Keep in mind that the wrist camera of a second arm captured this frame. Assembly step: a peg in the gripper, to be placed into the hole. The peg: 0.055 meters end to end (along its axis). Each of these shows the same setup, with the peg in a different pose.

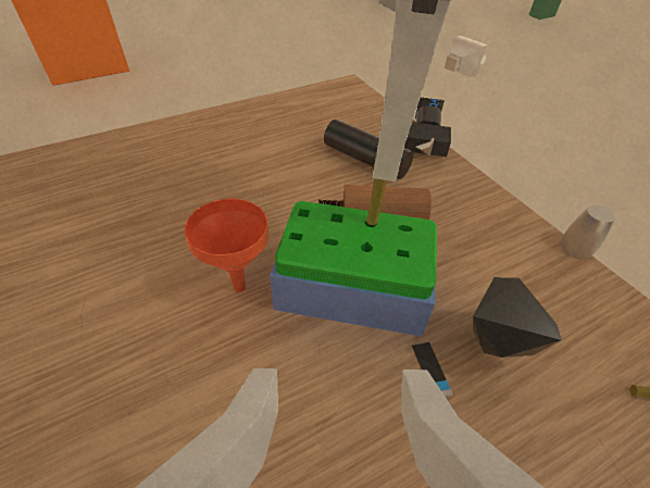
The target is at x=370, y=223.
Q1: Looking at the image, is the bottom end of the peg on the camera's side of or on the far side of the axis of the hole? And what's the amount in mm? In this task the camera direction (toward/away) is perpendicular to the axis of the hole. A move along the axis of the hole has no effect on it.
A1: Far side, 1 mm

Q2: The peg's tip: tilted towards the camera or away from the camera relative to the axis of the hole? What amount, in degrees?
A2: Towards, 2 degrees

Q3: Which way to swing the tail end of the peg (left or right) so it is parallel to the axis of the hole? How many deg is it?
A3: Left, 2 degrees

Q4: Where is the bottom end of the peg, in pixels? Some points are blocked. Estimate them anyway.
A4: x=371, y=221

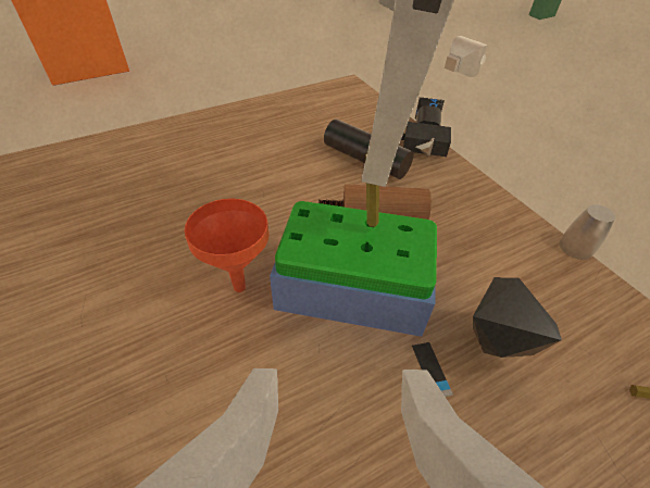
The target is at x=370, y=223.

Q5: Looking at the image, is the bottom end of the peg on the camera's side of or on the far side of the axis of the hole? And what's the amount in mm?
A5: Camera's side, 8 mm

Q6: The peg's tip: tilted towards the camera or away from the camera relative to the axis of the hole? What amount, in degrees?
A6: Away, 5 degrees

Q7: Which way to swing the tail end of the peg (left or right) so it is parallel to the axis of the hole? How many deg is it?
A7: Right, 6 degrees

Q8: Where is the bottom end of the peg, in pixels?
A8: x=372, y=222

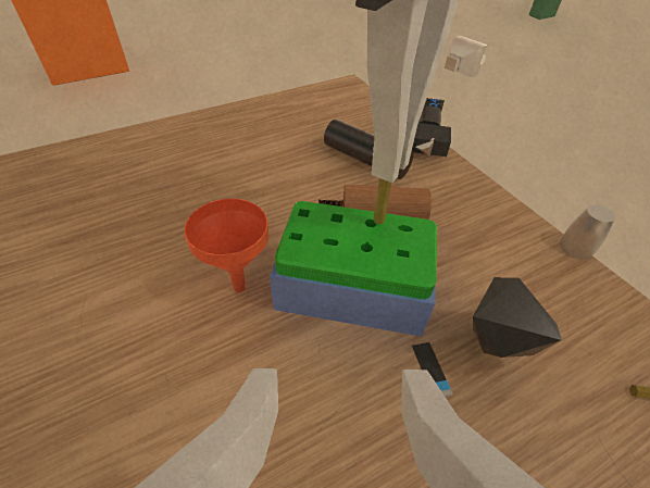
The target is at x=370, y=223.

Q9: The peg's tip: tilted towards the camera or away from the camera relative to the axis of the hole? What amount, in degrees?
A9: Away, 1 degree

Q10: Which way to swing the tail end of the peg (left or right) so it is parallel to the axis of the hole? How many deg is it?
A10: Right, 1 degree

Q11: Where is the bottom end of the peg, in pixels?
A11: x=378, y=220

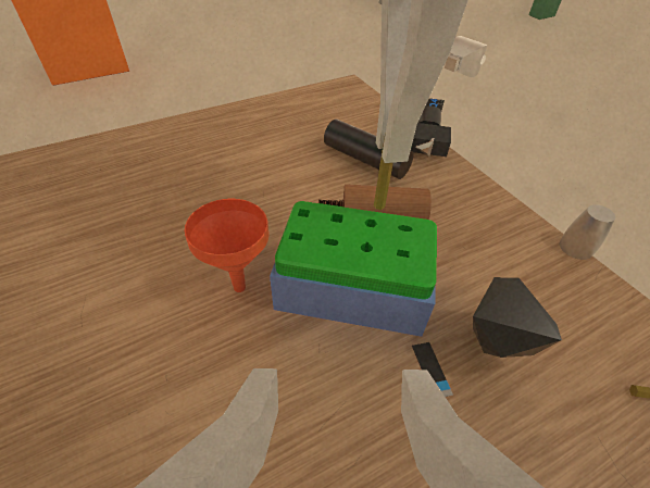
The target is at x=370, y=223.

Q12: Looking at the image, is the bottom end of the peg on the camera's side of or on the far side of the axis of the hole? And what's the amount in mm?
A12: Far side, 10 mm

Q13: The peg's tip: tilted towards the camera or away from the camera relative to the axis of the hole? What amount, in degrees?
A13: Towards, 1 degree

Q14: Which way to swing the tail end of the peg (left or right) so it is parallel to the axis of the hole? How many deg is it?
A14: 0 degrees

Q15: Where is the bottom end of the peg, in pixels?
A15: x=379, y=206

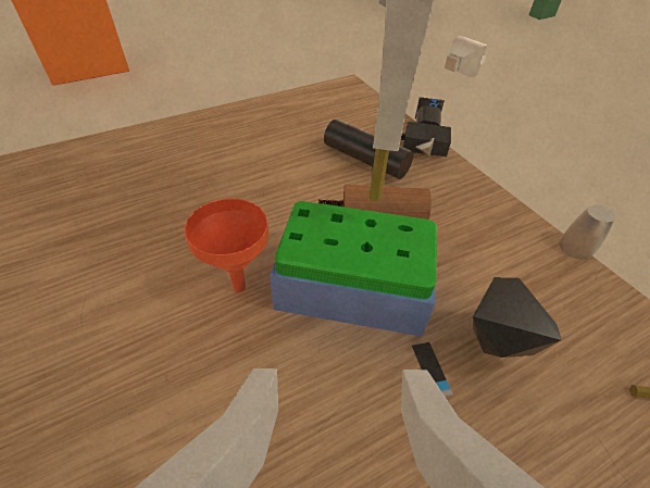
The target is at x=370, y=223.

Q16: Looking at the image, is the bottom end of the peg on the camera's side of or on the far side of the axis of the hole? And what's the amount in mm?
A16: 0 mm

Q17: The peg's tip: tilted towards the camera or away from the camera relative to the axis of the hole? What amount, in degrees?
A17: 0 degrees

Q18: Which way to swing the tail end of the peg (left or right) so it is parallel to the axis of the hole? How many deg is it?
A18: 0 degrees

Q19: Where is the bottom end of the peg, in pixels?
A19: x=374, y=197

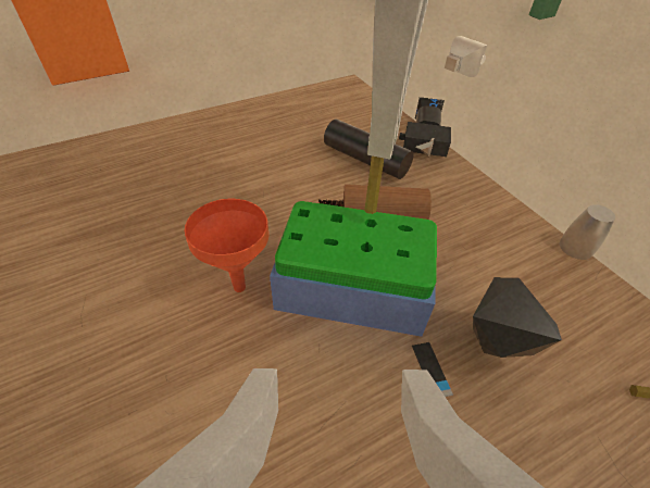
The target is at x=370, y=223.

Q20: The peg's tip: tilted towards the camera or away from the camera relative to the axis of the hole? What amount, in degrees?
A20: Towards, 18 degrees

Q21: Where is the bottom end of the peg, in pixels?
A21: x=370, y=211

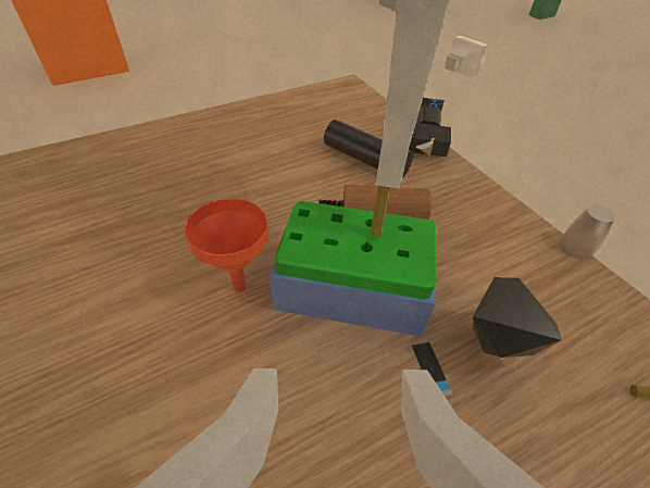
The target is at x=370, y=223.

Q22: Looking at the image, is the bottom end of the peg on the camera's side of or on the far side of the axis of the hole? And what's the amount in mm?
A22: Camera's side, 12 mm

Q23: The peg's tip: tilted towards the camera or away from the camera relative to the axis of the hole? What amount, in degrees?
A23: Towards, 6 degrees

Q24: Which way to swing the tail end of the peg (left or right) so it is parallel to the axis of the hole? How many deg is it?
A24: 0 degrees

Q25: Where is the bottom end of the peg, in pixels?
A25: x=376, y=233

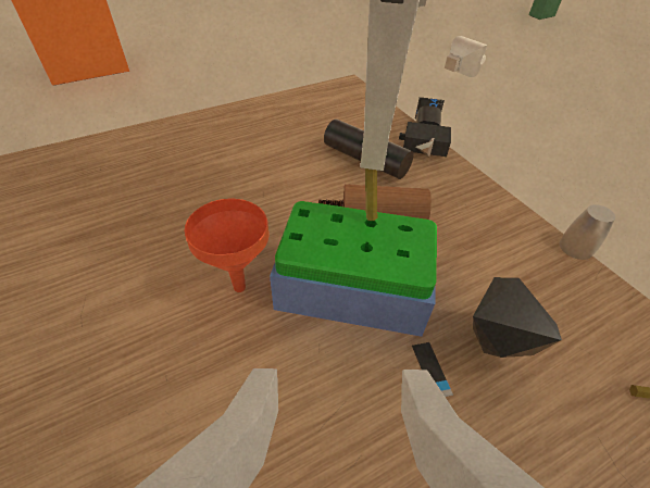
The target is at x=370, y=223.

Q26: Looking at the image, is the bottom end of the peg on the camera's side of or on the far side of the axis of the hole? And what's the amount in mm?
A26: Far side, 2 mm

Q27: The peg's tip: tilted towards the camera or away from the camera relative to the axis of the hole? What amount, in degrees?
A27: Towards, 9 degrees

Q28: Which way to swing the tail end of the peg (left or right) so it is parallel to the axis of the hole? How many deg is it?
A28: Right, 8 degrees

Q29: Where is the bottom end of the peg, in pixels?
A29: x=371, y=217
